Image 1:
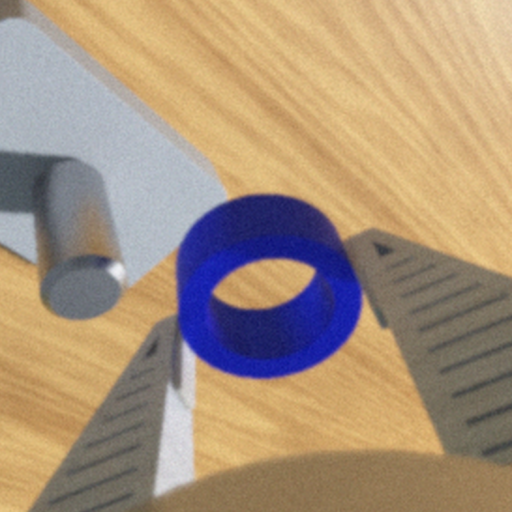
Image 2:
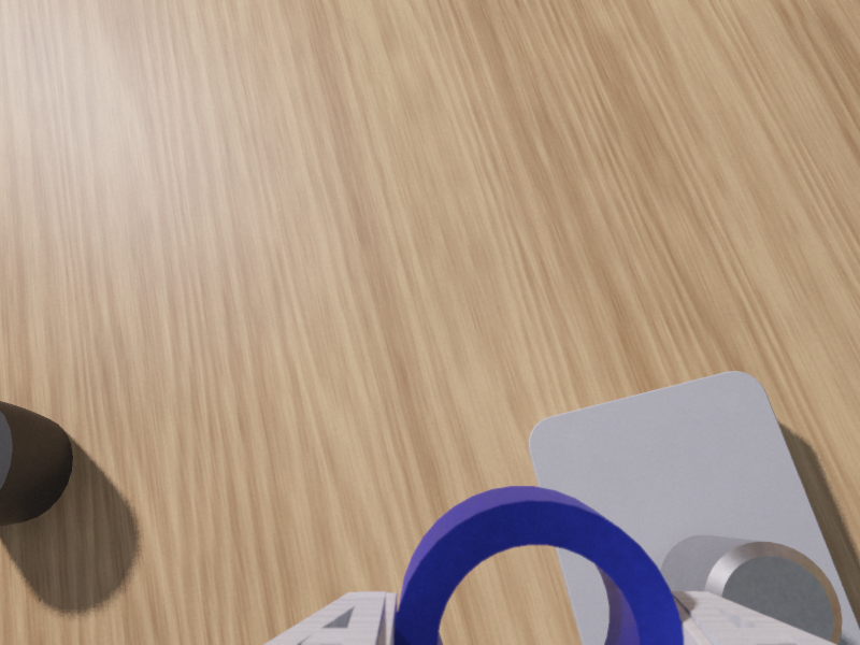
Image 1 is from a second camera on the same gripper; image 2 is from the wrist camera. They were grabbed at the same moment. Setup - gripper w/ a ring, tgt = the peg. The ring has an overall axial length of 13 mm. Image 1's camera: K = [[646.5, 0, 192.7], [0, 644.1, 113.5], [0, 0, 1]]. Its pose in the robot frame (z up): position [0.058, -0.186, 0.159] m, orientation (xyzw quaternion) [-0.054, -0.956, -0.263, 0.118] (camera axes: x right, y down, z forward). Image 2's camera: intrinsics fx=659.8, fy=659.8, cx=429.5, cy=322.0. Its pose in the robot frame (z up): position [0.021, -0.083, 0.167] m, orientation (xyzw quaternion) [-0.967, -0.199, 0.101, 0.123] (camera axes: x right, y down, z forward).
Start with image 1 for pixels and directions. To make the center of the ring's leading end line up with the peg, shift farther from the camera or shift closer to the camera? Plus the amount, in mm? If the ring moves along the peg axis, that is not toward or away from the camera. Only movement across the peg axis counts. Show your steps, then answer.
Image 1: leading end at (259, 263), peg at (85, 294)
Image 2: leading end at (523, 611), peg at (776, 611)
Let g be the gap along the axis, d the offset away from image 1's camera, and s the offset to the right in image 1
s ≈ 35.8 mm
In image 1 it looks 1.0 mm out along the axis: 0.71 g + 0.69 d - 0.12 s = 1.0
In image 2 it looks 12.1 mm across the axis (down is positive): -1.0 d + 0.1 s = 12.1
Solving: g = 15.7 mm, d = -8.5 mm
Answer: 8.5 mm farther
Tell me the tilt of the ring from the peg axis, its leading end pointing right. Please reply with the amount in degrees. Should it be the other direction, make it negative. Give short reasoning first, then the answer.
Leading end at (259, 263)
10 mm back along its center line: (267, 298)
If it were straight, that would be at (278, 300)
The difference has a component of 9.6 px left
At about 5.44 px/mm, that's 9.6 / 5.44 = 1.8 mm
Its rear end leans asin(1.8 / 10) = 10° that way, so its leading end points right
Answer: 10
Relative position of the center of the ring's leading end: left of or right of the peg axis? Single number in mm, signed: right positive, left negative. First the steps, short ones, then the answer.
Leading end at (259, 263), peg at (85, 294)
Gap along the axis ≈ 15.7 mm
Pushed straight on, it lands at (234, 214)
Its miss has a component of 166.6 px right
Scale that way ≈ 4.65 px/mm
Offset = 166.6 / 4.65 = 35.8 mm
Answer: 35.8
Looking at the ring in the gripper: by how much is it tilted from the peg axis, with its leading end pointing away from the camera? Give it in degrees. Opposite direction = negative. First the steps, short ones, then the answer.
Leading end at (259, 263)
10 mm back along its center line: (267, 298)
If it were straight, that would be at (278, 300)
The difference has a component of 4.7 px closer to the camera
At about 3.7 px/mm, that's 4.7 / 3.7 = 1.3 mm
Its rear end leans asin(1.3 / 10) = 7° that way, so its leading end points farther from the camera
Answer: 7
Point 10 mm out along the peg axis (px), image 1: (91, 330)
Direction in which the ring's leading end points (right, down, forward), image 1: [-0.06, -0.43, 0.90]
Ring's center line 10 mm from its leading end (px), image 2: (534, 638)
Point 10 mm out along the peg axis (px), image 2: (803, 621)
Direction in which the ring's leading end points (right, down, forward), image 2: [0.01, 0.11, 0.99]
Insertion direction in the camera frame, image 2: [0.15, 0.28, 0.95]
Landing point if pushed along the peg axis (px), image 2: (524, 597)
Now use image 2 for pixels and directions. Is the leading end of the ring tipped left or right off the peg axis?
Left
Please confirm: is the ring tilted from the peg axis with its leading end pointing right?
No
